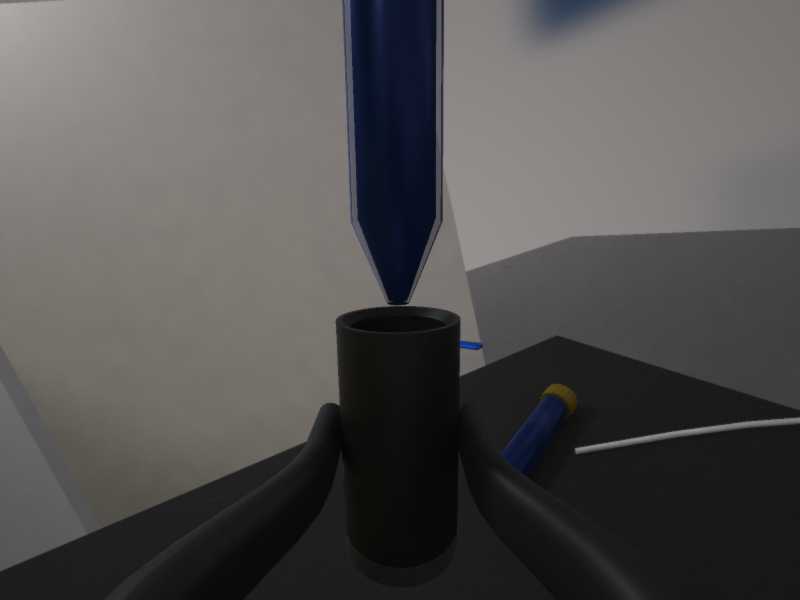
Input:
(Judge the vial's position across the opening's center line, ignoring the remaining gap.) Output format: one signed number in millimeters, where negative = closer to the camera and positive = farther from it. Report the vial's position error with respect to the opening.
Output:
3.1

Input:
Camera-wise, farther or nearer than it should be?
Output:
Farther

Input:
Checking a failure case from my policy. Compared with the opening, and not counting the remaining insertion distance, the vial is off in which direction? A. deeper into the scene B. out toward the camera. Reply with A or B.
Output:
A
